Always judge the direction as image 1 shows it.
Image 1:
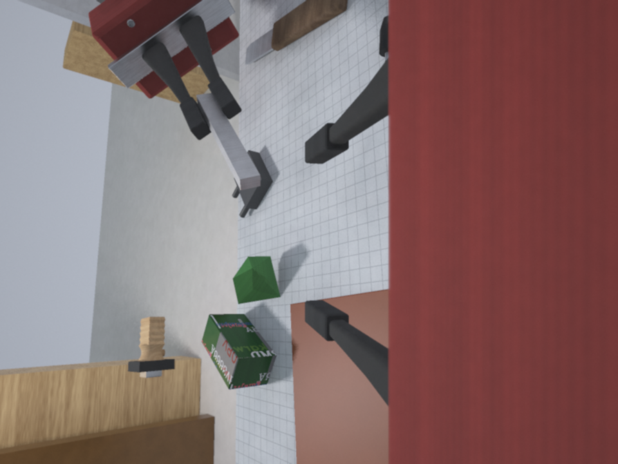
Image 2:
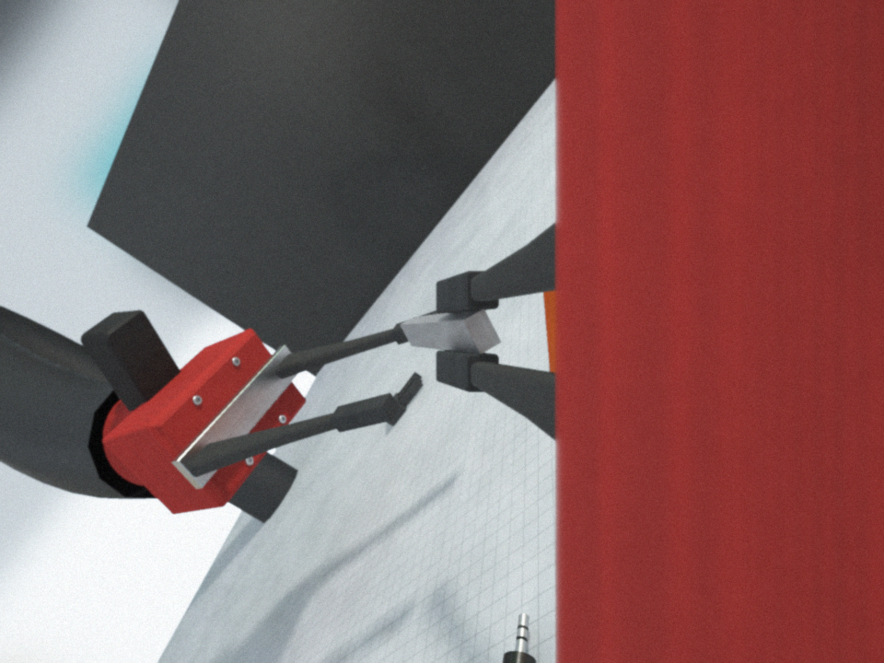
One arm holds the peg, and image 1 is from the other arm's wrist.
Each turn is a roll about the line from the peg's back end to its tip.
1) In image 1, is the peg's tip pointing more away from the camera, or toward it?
toward

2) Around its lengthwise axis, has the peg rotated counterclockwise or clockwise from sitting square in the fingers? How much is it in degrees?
29° clockwise
